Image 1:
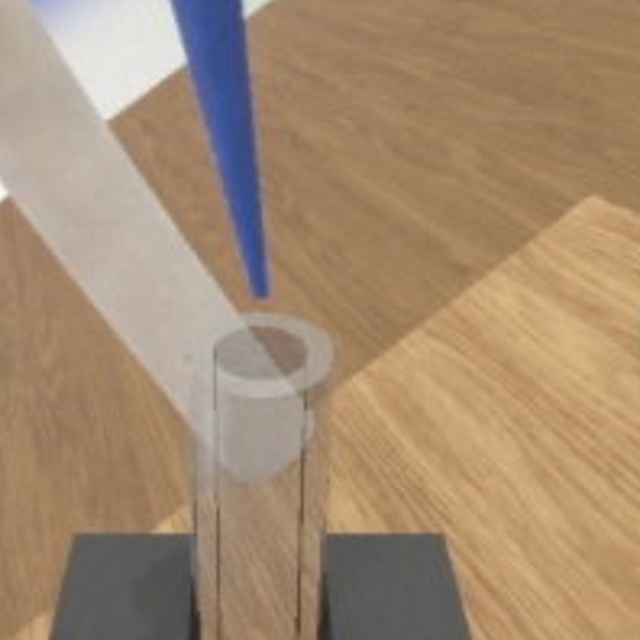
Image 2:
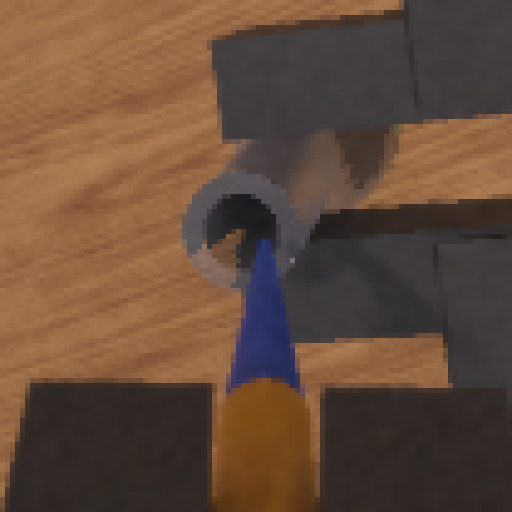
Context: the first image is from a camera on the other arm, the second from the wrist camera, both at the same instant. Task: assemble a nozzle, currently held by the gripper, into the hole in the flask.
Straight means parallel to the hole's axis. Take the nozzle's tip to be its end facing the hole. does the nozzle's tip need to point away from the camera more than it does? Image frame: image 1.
no
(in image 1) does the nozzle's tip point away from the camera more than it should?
yes
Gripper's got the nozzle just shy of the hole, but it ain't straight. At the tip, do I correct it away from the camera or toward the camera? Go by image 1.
Toward
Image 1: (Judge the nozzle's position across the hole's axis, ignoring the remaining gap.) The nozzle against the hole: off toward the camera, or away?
toward the camera
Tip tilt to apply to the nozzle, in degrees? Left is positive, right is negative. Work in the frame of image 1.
+8.5°
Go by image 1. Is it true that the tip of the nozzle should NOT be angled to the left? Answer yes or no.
no
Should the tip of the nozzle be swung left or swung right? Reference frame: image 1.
It should be swung left.
